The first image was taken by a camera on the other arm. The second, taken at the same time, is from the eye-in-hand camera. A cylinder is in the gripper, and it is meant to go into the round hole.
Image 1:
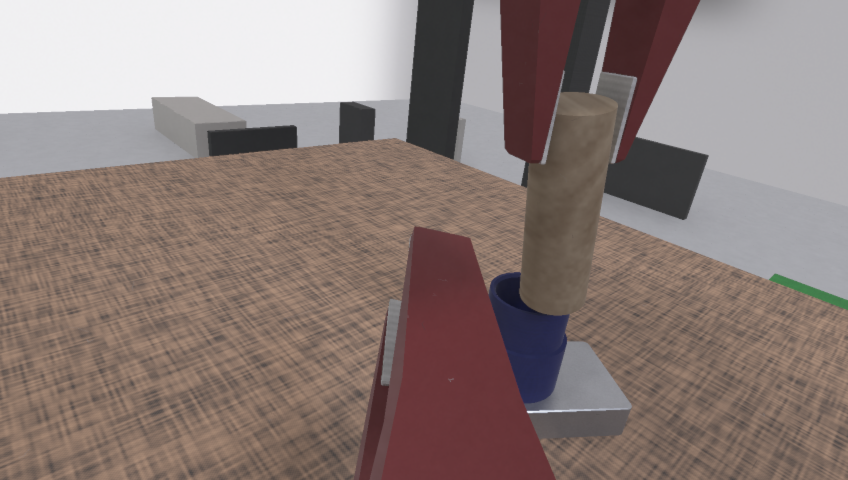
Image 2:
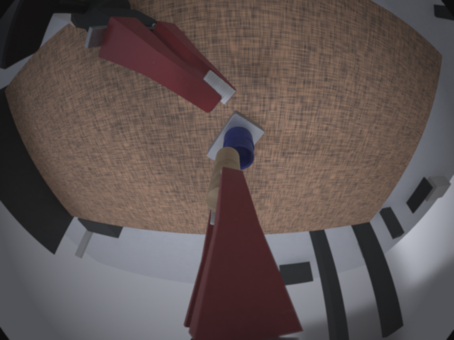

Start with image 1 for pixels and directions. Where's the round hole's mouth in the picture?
[531, 292]
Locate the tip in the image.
[552, 294]
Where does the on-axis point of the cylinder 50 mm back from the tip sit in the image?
[566, 177]
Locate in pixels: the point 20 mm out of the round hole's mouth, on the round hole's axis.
[540, 250]
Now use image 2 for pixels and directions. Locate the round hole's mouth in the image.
[238, 157]
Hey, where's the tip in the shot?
[227, 157]
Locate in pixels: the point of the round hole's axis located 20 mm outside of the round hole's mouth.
[239, 168]
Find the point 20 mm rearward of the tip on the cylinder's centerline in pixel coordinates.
[226, 166]
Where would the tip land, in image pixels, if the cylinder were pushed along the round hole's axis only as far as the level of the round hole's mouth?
[227, 154]
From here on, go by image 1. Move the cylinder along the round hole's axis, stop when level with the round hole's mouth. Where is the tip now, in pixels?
[548, 309]
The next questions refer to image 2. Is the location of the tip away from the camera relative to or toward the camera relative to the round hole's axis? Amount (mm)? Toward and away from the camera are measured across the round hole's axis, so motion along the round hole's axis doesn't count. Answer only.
toward, 5.1 mm
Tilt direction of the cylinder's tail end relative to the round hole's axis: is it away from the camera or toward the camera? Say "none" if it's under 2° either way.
toward
